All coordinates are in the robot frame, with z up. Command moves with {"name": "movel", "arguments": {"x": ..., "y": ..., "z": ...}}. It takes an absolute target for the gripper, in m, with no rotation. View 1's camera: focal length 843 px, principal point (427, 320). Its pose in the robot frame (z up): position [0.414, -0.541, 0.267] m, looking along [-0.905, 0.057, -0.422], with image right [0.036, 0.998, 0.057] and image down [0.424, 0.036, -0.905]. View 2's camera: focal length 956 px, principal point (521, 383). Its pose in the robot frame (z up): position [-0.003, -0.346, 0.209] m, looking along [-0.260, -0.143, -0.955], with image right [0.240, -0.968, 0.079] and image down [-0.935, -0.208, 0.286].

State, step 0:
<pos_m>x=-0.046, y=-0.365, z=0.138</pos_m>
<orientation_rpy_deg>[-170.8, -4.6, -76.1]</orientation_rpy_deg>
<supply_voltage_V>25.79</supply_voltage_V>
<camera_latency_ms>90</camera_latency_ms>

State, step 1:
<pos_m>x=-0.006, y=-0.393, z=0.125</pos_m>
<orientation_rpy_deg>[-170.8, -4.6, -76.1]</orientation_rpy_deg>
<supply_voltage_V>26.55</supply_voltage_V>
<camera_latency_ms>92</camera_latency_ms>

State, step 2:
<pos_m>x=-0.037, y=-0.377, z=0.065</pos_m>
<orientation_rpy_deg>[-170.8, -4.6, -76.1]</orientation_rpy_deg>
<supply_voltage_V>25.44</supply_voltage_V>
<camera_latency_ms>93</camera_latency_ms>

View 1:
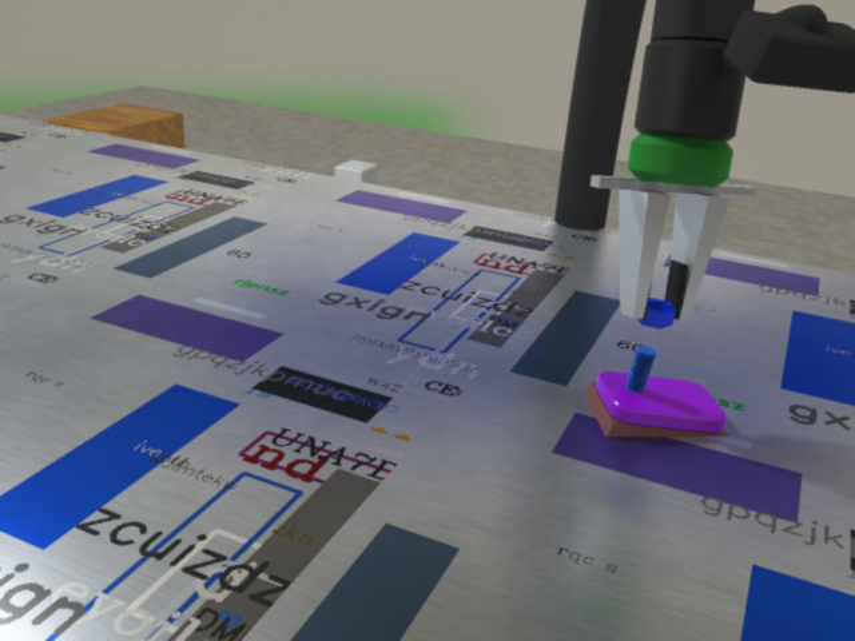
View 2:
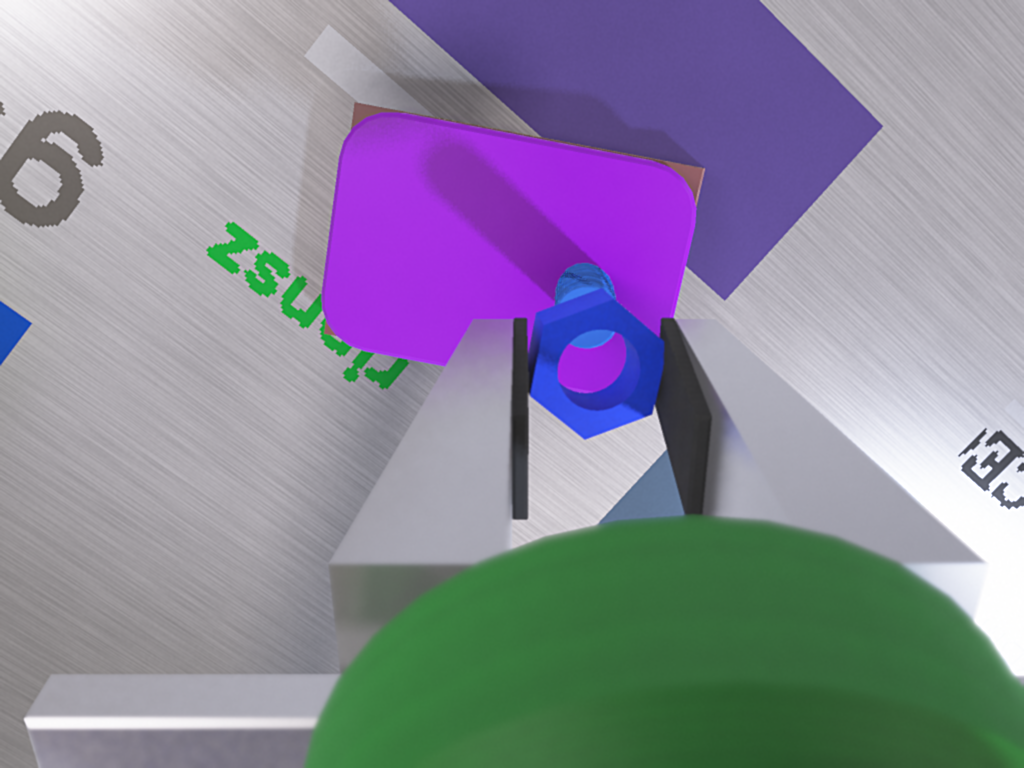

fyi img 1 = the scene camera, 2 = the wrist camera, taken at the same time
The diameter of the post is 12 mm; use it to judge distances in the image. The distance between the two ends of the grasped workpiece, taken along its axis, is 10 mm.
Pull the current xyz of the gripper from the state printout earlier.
x=-0.037, y=-0.377, z=0.065
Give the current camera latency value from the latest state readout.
93 ms
